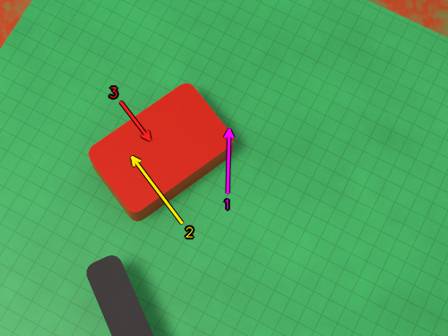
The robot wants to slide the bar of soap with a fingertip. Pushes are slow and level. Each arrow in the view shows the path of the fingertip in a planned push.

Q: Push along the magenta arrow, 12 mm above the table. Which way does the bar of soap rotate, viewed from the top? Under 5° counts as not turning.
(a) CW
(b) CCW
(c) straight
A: b
